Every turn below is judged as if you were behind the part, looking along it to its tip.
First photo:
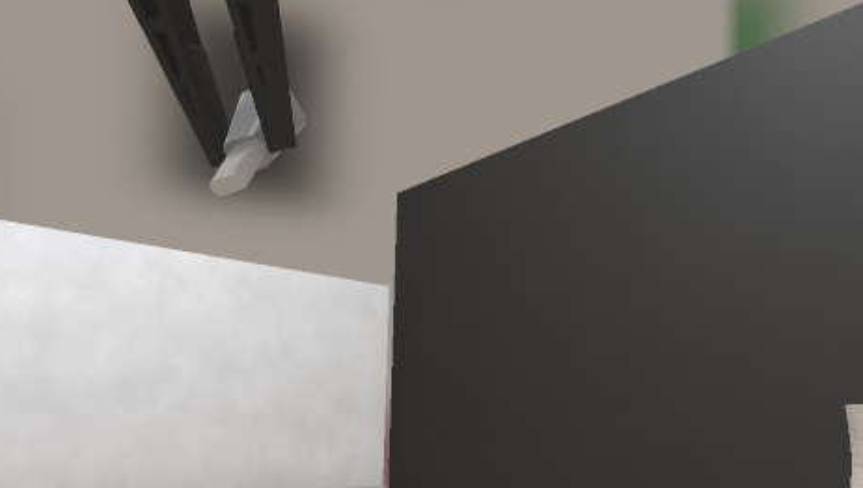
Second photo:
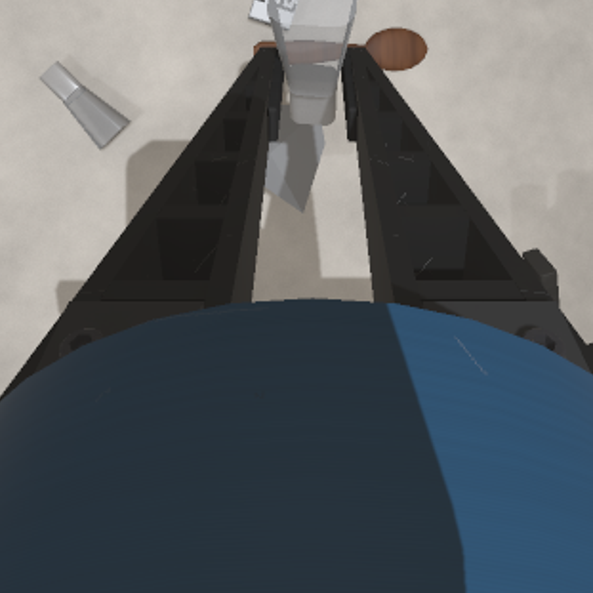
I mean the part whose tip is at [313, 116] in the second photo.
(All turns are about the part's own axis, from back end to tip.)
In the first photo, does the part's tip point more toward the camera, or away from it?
Toward
